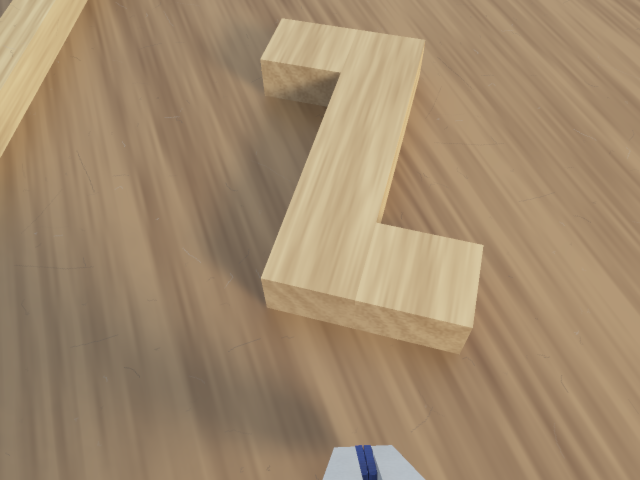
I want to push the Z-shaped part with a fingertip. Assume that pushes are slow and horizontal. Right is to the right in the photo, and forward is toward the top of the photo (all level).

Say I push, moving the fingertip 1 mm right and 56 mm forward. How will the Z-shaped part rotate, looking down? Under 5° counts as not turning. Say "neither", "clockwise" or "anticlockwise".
neither
